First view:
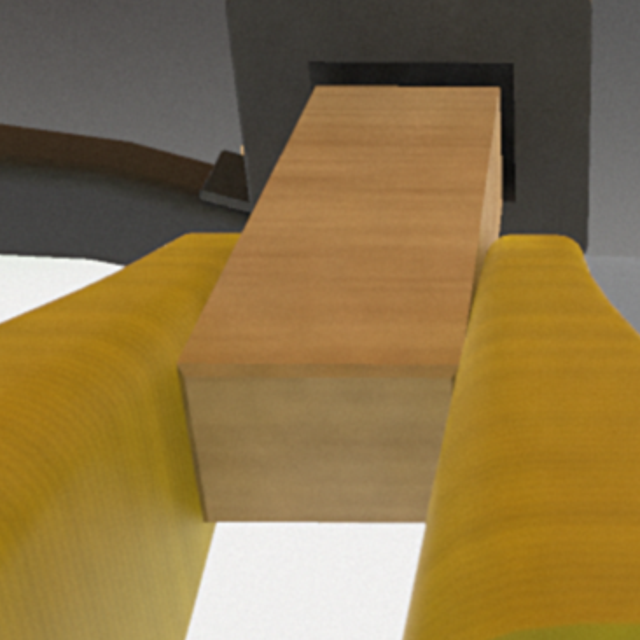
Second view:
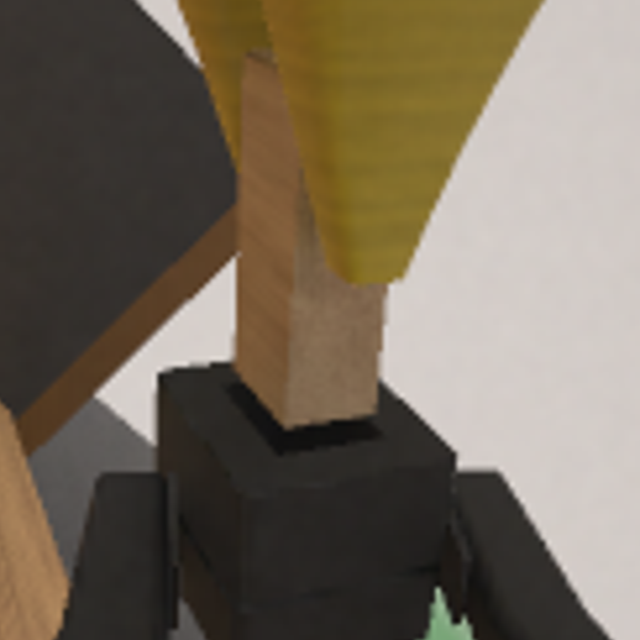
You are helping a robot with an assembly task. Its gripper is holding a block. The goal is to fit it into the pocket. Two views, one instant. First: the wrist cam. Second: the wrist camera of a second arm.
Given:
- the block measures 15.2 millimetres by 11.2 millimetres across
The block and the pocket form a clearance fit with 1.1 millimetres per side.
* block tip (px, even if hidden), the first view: (411, 145)
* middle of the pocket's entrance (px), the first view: (415, 133)
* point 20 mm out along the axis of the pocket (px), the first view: (381, 253)
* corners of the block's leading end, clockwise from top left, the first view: (324, 89), (493, 90), (495, 197), (333, 196)
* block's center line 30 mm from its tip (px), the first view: (352, 356)
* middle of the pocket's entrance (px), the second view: (300, 410)
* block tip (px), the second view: (302, 393)
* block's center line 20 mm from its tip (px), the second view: (312, 231)
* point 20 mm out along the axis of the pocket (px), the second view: (311, 250)
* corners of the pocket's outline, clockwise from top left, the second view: (220, 385), (321, 370), (386, 437), (277, 456)
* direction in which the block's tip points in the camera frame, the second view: [0.00, 0.87, 0.49]
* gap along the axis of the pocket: 2.2 mm
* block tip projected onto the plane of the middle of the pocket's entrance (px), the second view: (300, 410)
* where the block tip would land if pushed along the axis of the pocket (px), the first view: (415, 133)
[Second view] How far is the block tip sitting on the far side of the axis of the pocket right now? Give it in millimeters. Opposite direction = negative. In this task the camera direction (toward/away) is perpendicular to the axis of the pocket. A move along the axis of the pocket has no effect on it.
0.0
